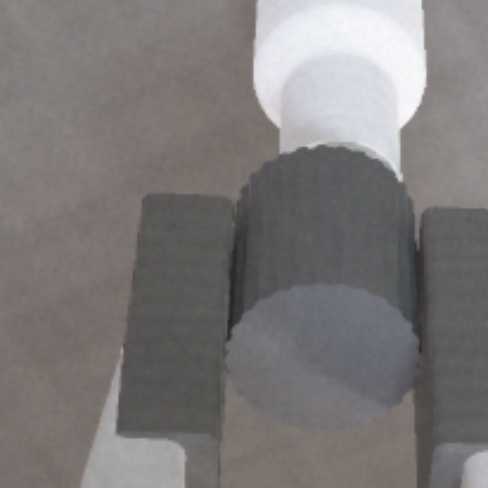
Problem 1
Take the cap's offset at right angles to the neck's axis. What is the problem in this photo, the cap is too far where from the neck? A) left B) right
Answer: A
